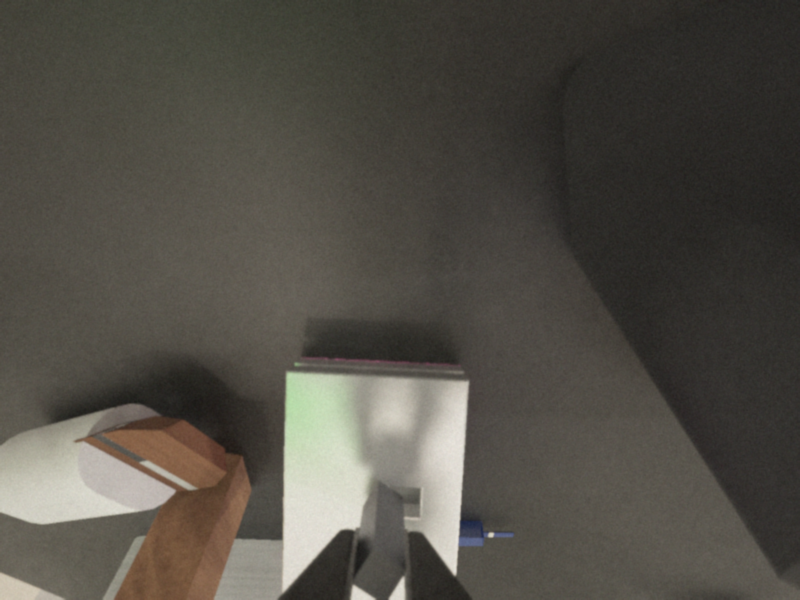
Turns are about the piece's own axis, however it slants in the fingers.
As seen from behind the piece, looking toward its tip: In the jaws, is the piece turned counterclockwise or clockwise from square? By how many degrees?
30° clockwise
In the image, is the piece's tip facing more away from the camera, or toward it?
Away
